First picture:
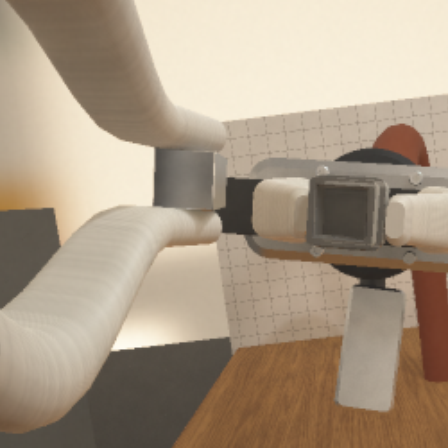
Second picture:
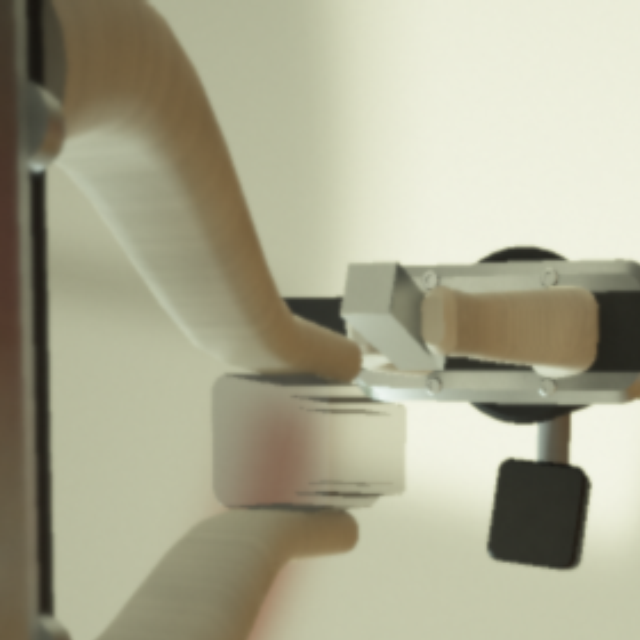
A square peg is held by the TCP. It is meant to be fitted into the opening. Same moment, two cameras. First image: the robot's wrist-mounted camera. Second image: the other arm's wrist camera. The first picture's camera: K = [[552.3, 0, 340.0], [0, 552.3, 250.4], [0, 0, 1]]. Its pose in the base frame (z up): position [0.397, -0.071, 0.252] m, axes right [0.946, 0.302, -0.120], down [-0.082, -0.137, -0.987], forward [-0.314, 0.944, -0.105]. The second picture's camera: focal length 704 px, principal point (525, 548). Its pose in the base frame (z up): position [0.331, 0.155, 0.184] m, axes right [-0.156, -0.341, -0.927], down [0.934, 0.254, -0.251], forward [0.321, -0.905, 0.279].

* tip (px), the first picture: (202, 181)
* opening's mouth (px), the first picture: (340, 212)
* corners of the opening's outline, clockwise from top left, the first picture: (317, 185), (367, 188), (363, 240), (313, 236)
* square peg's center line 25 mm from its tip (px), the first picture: (184, 179)
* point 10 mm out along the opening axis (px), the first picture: (333, 212)
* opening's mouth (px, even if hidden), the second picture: (365, 448)
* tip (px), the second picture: (368, 287)
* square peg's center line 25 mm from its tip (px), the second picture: (423, 346)
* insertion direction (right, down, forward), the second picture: [-0.26, 0.11, -0.96]
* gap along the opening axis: 9.9 mm
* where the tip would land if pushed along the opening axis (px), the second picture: (340, 273)
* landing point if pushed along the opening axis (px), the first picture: (218, 183)

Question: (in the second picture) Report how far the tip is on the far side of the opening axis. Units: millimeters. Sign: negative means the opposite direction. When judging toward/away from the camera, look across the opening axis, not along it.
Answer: 12.1

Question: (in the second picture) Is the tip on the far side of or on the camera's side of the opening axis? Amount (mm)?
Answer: far side, 12.1 mm

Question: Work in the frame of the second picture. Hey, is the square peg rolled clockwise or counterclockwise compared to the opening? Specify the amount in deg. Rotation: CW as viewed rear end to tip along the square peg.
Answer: counterclockwise, 0.2°

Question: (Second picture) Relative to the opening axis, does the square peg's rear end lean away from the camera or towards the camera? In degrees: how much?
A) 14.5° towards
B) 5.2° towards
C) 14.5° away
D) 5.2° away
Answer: B

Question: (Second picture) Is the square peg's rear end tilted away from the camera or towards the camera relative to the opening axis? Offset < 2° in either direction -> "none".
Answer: towards

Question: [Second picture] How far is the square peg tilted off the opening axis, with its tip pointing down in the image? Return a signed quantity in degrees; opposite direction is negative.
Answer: -14.6

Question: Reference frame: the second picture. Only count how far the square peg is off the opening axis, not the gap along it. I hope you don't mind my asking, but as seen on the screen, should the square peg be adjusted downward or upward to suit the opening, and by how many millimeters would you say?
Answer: Downward, 27.2 mm

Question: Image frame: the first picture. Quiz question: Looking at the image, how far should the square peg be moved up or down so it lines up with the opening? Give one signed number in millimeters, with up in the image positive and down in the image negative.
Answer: -6.8 mm

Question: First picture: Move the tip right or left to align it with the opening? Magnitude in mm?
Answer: right, 29.0 mm

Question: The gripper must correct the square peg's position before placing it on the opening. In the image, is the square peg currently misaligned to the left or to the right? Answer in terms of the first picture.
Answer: To the left
